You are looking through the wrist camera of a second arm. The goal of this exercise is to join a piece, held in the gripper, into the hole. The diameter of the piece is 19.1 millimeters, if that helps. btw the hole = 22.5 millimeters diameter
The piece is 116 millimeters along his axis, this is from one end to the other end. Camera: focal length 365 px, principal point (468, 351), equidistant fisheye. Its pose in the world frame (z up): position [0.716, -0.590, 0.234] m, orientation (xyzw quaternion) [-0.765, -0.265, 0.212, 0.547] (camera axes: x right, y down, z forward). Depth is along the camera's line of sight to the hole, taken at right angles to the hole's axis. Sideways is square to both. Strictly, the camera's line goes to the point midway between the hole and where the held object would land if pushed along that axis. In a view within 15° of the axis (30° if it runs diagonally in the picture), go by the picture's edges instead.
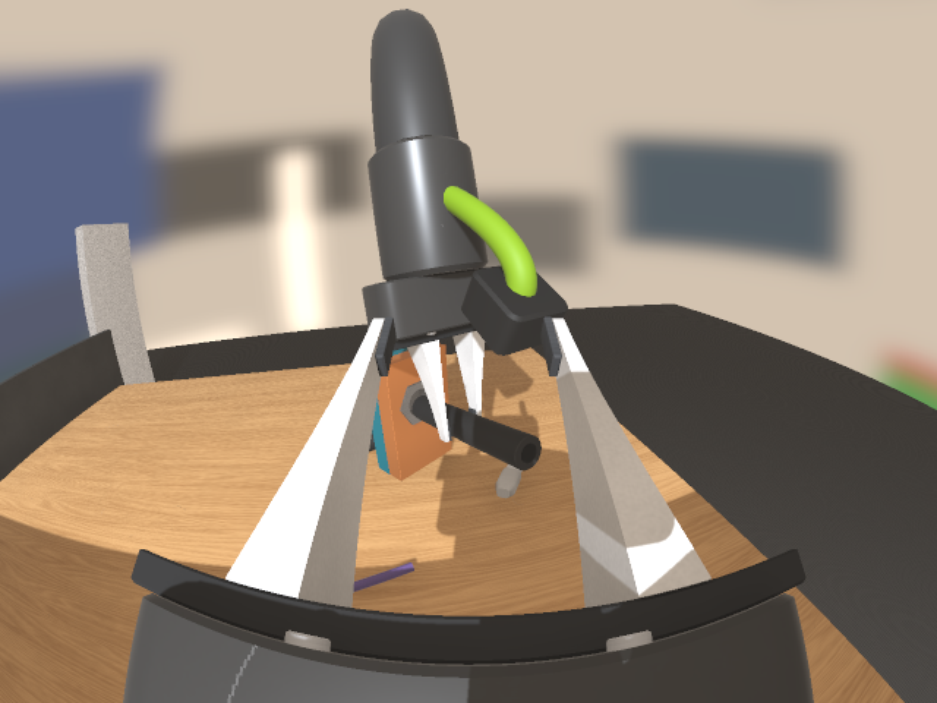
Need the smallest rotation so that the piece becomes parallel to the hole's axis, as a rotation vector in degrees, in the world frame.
[0, 10, 15]
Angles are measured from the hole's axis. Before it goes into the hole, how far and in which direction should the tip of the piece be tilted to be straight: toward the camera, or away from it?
17.9° toward the camera
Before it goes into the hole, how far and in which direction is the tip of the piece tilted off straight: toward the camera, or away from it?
17.9° away from the camera
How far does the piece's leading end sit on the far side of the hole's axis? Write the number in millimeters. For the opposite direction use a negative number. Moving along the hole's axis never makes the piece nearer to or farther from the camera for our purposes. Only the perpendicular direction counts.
-3.0
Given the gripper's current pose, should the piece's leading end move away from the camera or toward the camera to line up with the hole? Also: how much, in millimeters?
away, 3.0 mm
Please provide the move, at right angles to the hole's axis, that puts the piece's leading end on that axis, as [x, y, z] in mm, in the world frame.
[0.0, 4.0, 0.2]
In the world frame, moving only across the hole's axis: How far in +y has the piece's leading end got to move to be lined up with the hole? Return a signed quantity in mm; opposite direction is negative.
4.0
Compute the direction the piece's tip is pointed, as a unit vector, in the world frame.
[-0.95, 0.26, -0.16]
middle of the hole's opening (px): (419, 402)
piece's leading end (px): (423, 407)
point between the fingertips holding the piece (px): (461, 434)
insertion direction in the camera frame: [-0.77, -0.17, 0.62]
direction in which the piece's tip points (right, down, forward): [-0.56, -0.08, 0.83]
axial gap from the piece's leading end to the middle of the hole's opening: 8.0 mm
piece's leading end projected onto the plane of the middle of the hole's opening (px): (416, 404)
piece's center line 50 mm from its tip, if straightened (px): (474, 427)
